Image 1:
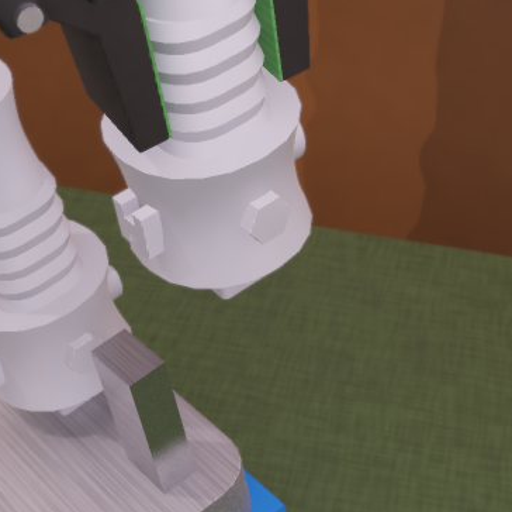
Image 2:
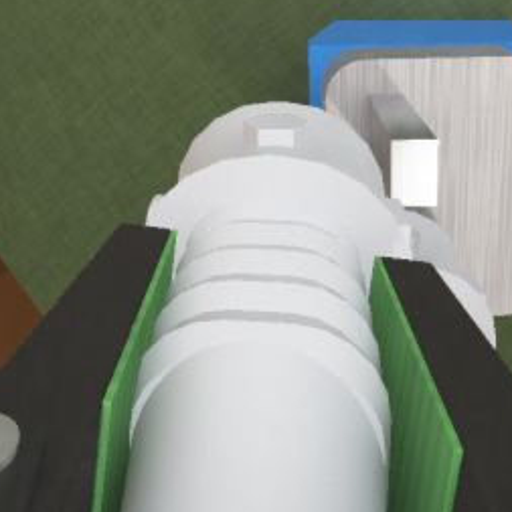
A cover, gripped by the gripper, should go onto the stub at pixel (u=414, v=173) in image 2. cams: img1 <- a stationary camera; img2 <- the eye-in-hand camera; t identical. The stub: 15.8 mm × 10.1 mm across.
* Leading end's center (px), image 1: [225, 256]
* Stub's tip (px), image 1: [126, 356]
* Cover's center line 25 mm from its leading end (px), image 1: [210, 171]
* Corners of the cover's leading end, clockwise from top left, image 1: [164, 250], [225, 214], [287, 262], [225, 302]
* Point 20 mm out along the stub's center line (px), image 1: [106, 294]
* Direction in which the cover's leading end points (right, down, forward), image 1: [0.10, 0.68, 0.72]
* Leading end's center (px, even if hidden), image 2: [280, 185]
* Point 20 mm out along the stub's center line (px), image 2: [436, 213]
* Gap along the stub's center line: 12 mm
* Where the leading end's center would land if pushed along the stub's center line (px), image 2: [281, 165]
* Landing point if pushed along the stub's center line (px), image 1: [233, 292]

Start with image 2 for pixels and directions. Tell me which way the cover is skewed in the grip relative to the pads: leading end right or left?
Right

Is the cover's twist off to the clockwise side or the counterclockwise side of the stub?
clockwise

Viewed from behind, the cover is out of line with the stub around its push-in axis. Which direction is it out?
Clockwise

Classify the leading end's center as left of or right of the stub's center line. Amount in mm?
29 mm left

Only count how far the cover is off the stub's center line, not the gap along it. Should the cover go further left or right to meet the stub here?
right

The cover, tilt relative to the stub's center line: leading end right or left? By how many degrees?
1 degree right

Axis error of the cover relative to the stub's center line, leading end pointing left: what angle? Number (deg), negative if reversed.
-1

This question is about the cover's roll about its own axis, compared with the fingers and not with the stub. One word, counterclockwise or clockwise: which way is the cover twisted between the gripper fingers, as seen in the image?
counterclockwise

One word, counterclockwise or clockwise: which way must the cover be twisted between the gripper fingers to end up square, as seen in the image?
clockwise

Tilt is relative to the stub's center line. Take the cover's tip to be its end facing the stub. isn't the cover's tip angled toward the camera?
no

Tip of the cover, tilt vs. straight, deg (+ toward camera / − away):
-2°

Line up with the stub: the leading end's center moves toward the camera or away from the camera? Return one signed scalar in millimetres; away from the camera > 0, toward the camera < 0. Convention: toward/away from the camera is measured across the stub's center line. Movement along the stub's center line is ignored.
+9

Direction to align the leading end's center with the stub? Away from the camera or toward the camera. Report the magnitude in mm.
9 mm away

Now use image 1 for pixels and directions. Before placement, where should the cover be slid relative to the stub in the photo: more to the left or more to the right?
It should be slid more to the left.
